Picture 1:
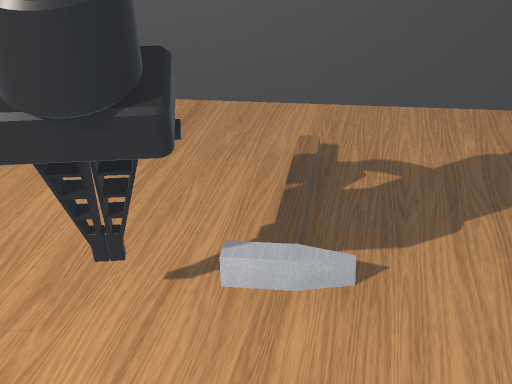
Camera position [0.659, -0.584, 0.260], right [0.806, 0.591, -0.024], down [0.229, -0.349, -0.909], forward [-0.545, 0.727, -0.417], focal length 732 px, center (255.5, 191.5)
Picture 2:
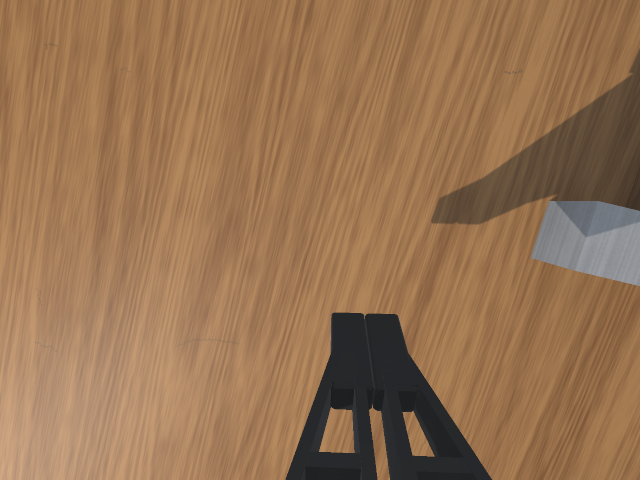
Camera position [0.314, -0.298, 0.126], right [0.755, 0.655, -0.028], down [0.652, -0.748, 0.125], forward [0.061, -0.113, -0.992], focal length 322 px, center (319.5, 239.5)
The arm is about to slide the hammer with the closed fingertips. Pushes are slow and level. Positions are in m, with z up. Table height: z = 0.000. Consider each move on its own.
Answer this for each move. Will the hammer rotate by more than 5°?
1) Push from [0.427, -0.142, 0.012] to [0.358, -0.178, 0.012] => Yes
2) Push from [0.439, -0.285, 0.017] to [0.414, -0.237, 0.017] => No
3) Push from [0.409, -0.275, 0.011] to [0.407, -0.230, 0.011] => No
